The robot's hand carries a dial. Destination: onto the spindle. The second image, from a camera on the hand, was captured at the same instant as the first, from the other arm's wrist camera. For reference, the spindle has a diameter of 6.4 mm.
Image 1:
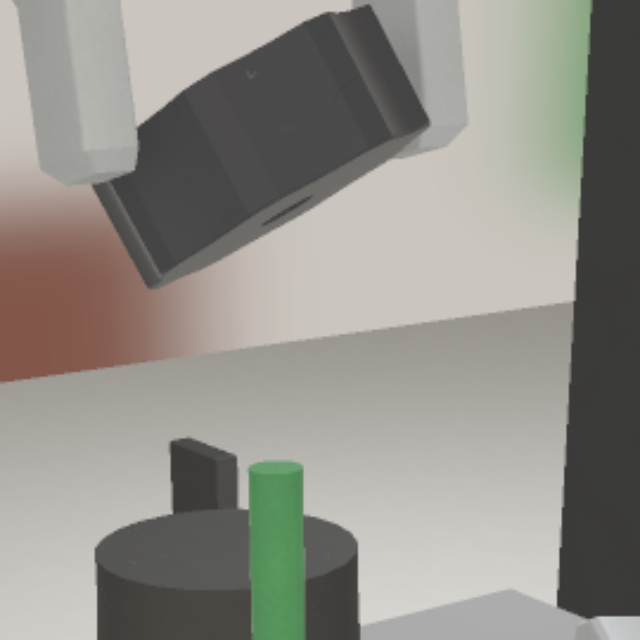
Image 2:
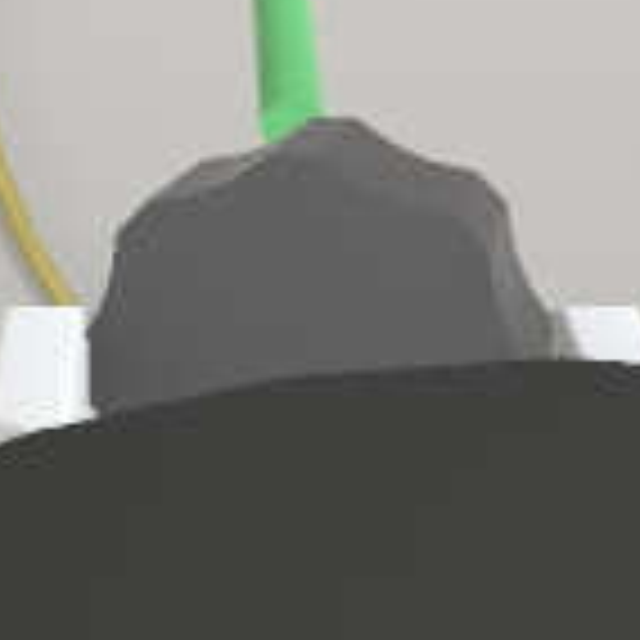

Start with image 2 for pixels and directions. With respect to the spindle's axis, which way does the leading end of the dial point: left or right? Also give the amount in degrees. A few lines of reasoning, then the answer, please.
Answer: Leading end at (335, 324)
10 mm back along its center line: (308, 368)
If it were straight, that would be at (345, 413)
The difference has a component of 32.6 px left
At about 13.08 px/mm, that's 32.6 / 13.08 = 2.5 mm
Its rear end leans asin(2.5 / 10) = 14° that way, so its leading end points right
So: 14° right
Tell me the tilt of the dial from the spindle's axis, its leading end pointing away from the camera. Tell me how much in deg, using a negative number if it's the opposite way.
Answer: 25
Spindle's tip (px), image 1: (275, 467)
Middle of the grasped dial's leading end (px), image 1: (287, 210)
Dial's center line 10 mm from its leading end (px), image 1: (243, 128)
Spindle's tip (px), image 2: (292, 124)
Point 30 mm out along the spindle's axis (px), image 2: (311, 336)
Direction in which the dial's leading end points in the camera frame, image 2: [0.30, -0.31, 0.90]
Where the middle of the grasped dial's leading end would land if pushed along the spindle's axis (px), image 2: (313, 123)
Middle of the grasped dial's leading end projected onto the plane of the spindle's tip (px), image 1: (290, 464)
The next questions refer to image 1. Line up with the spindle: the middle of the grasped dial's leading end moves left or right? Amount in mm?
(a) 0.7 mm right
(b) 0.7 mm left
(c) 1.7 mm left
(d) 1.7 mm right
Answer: c
